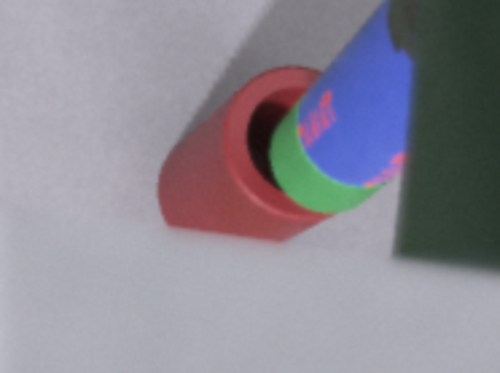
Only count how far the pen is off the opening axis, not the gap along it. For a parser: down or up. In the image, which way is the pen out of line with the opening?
down
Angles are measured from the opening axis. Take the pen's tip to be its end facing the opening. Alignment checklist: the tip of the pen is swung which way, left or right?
right
